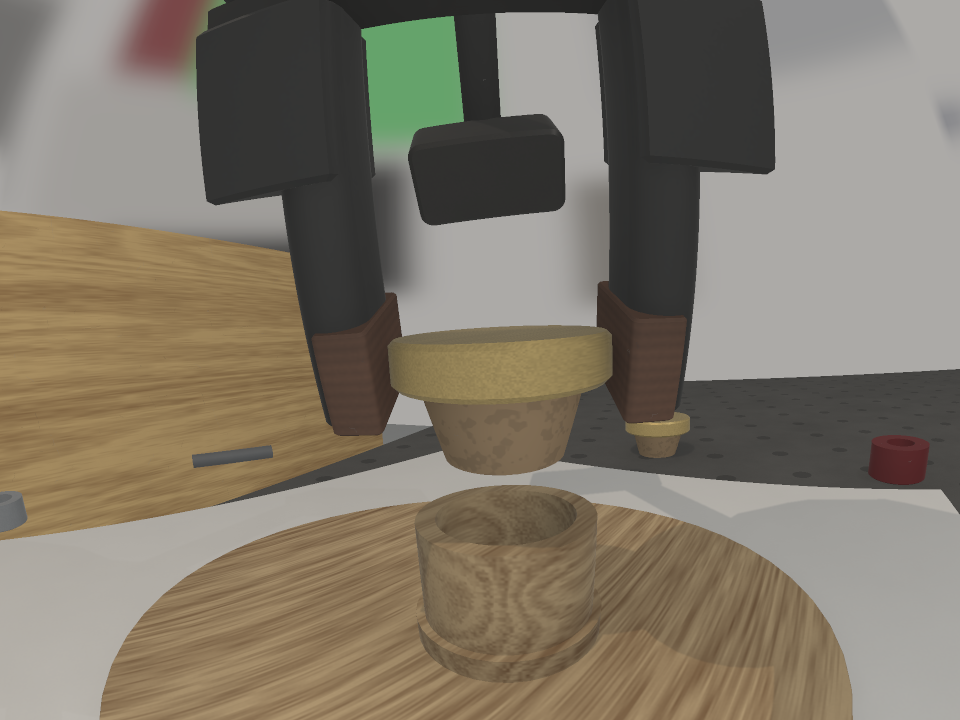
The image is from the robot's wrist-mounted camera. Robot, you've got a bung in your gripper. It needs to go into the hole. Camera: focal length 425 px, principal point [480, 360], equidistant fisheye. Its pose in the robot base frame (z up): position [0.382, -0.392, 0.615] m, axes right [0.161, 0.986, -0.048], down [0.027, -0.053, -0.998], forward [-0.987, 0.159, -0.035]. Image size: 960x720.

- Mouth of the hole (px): [505, 513]
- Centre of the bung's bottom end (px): [504, 451]
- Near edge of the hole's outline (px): [506, 545]
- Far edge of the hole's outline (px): [505, 490]
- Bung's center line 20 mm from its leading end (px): [500, 350]
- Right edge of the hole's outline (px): [575, 509]
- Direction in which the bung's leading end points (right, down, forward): [0.06, 0.99, 0.13]
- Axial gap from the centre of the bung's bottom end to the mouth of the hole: 15.0 mm
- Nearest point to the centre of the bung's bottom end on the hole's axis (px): [503, 446]
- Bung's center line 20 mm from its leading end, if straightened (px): [500, 349]
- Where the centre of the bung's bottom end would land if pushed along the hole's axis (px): [507, 521]
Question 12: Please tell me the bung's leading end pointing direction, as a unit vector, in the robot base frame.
[-0.09, 0.02, -1.00]
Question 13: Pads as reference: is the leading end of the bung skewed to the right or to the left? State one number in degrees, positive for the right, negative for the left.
0
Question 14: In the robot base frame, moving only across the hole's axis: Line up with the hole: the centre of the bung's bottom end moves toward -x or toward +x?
-x
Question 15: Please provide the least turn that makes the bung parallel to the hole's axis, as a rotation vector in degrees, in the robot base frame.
[-1, -5, 0]
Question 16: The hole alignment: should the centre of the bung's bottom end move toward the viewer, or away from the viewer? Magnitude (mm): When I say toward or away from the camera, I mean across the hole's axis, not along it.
Away, 4.2 mm
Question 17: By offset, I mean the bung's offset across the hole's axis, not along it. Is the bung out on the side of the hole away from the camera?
No
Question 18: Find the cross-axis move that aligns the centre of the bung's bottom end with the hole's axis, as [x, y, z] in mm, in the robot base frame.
[-4.1, 0.6, 0.0]
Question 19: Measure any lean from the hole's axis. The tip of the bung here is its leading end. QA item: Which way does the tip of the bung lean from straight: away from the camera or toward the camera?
The tip leans 6° away from the camera.
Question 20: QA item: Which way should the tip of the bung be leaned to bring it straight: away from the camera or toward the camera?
The tip should be leaned 6° toward the camera.
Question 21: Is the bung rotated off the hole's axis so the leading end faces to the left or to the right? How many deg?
0°
